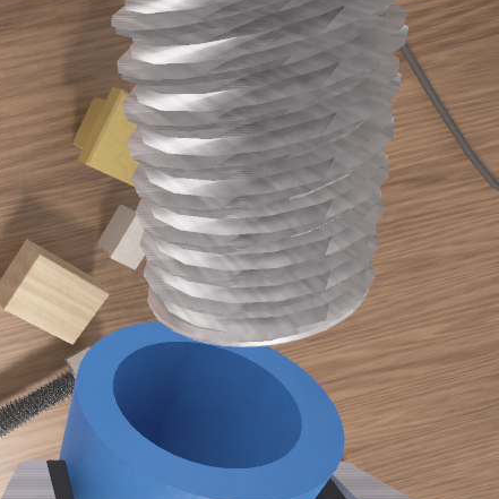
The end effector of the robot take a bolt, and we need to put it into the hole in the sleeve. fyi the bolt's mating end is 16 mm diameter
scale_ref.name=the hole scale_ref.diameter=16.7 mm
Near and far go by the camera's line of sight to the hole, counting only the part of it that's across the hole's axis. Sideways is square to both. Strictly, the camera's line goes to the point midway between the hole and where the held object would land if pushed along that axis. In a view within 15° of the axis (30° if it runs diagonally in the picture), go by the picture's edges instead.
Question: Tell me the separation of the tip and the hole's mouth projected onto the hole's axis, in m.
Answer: 0.012
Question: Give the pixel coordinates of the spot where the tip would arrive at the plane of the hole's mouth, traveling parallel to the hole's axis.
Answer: (205, 396)
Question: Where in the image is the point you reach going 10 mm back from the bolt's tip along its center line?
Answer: (250, 166)
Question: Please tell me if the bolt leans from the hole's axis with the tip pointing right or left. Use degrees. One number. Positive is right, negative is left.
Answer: 18.1
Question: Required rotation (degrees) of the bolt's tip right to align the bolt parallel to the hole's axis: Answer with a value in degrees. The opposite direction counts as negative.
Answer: -18.1
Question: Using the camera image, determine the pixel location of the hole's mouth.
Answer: (204, 398)
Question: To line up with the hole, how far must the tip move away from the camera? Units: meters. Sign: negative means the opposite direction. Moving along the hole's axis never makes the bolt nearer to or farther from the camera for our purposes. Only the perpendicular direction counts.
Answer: 0.000
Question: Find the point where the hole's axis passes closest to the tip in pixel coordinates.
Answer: (250, 291)
